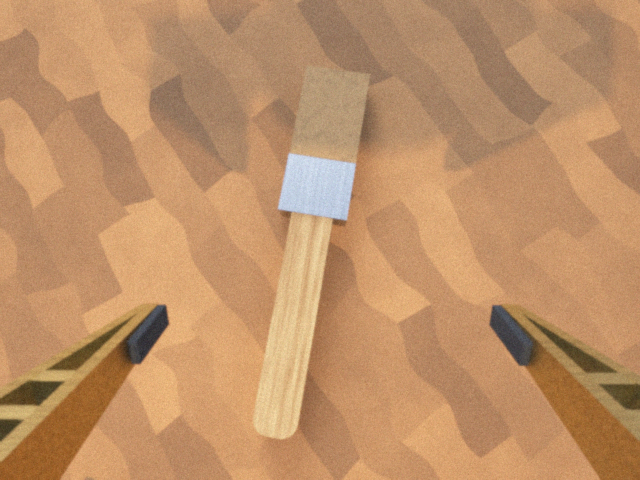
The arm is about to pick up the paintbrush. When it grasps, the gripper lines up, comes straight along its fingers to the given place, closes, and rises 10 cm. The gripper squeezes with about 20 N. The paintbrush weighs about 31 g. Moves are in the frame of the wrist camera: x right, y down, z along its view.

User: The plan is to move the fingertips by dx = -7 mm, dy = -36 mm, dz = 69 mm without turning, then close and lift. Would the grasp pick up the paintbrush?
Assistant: No

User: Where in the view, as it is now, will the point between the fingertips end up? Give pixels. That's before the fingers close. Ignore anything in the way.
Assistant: (309, 200)

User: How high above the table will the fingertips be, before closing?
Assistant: 14 mm

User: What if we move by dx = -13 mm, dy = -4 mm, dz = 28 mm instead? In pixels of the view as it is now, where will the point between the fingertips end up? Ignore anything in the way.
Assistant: (285, 285)

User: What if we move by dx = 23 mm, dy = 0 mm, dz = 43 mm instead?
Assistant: (387, 291)

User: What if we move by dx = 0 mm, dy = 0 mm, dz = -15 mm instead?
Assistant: (329, 328)

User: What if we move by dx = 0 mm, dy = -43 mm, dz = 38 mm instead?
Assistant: (325, 171)

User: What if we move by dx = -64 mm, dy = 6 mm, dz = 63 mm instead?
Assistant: (169, 299)

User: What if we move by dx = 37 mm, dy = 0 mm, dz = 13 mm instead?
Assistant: (457, 307)
